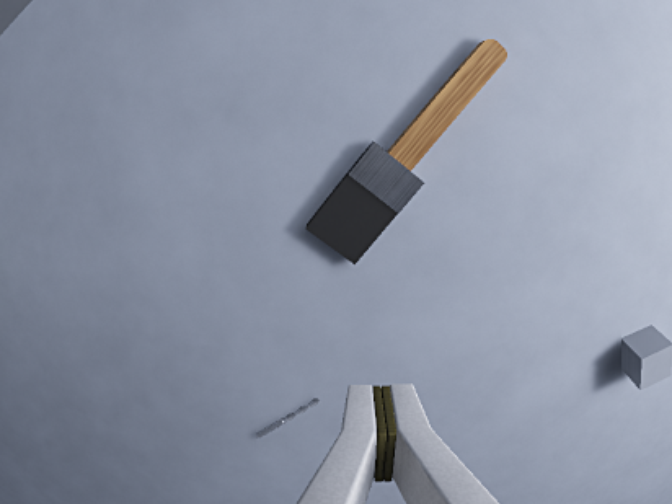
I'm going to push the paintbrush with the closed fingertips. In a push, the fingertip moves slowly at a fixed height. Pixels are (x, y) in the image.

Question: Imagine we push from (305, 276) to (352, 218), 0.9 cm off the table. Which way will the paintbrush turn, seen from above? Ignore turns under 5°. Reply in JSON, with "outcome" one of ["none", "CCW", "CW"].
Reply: {"outcome": "none"}
